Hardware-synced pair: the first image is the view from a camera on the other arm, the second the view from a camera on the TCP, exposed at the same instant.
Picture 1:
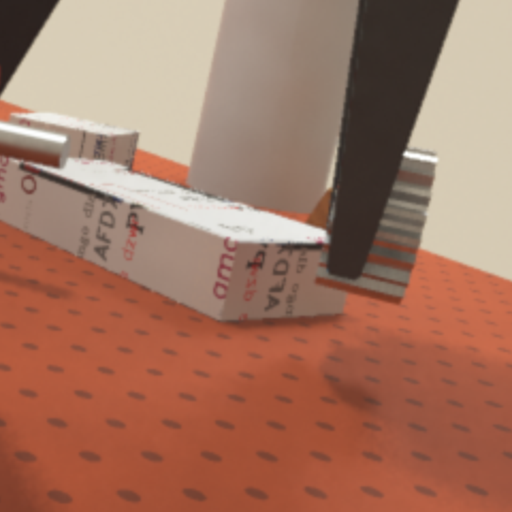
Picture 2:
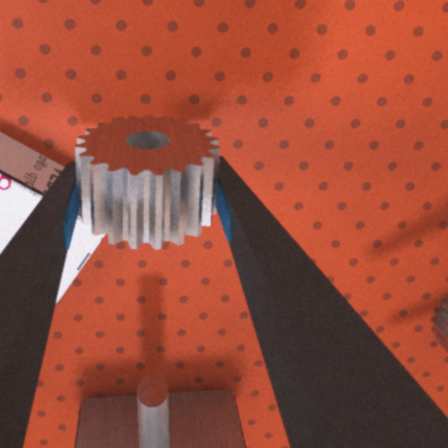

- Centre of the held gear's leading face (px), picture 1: [331, 209]
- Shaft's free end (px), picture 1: [65, 152]
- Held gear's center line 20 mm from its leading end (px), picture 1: [415, 228]
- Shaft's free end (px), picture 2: [152, 390]
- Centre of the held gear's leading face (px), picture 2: [147, 202]
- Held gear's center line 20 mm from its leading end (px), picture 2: [147, 140]
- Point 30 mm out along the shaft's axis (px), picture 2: [149, 319]
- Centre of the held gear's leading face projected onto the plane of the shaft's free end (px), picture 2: [153, 390]
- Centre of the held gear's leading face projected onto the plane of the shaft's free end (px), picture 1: [65, 152]

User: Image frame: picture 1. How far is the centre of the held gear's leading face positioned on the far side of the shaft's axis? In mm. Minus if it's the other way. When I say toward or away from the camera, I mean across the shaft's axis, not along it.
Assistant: 0

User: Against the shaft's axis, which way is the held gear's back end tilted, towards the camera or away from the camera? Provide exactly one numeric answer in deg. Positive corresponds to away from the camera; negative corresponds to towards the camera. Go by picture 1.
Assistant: -2
